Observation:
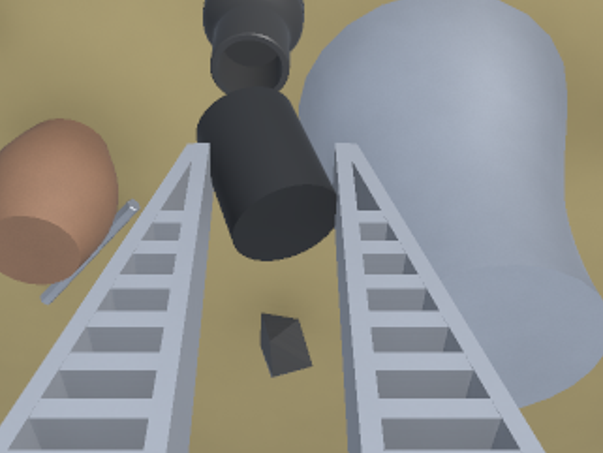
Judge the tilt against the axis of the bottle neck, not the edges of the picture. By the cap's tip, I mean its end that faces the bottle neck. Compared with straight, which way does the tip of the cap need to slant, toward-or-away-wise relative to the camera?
Away from the camera
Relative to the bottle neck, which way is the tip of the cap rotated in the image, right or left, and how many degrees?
Left, 19 degrees
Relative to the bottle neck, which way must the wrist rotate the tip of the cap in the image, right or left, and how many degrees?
Right, 19 degrees
